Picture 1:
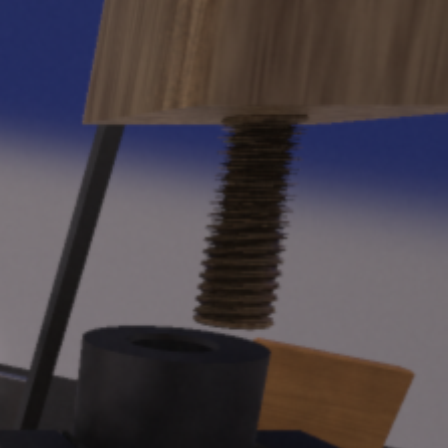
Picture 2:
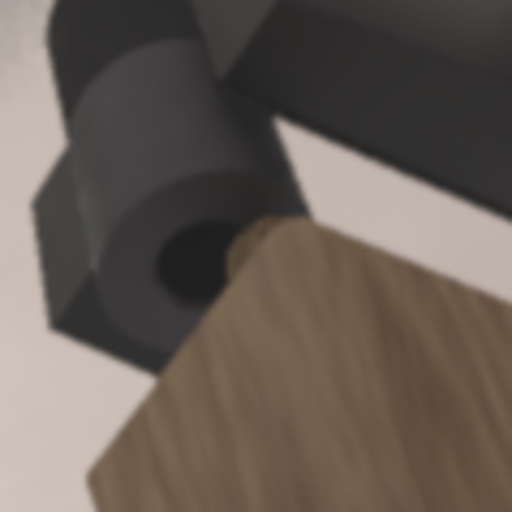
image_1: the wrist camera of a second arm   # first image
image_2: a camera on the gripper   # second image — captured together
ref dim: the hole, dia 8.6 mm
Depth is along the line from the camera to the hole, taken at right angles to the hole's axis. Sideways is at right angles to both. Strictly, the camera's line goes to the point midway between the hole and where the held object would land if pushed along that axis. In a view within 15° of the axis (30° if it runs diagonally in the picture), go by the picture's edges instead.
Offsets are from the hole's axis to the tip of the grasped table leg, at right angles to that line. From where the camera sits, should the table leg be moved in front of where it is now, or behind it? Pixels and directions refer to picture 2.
behind
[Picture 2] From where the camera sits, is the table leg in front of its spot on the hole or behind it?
in front
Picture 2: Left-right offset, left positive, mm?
-5 mm
